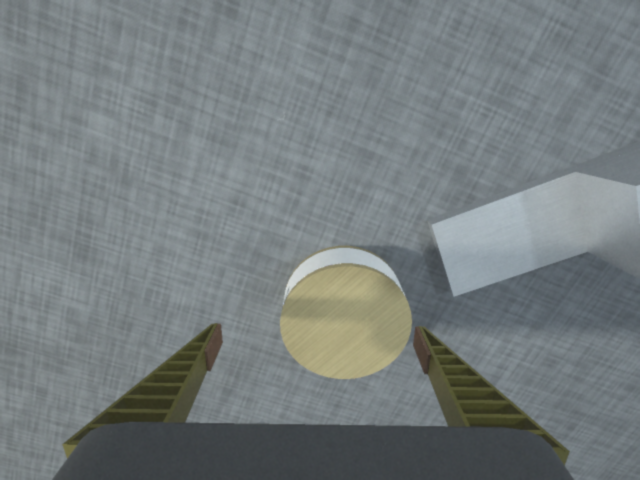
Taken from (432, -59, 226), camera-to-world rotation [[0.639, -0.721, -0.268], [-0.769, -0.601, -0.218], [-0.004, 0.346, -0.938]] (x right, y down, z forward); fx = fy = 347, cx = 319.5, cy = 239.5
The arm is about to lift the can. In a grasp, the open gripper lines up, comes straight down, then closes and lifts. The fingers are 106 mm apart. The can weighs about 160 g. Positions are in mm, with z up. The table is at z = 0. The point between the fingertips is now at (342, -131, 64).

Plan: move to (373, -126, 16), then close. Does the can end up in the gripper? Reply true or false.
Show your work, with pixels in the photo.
Open fingertips: (261, 254) and (423, 257)
Their height above the table: 16 mm
Way in: clear.
The fingers overlap it by 19 mm from their tips.
They only catch its edge, so the first finger pushes it aside.
Answer: false

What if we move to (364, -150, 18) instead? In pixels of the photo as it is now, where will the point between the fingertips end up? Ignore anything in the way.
(359, 287)
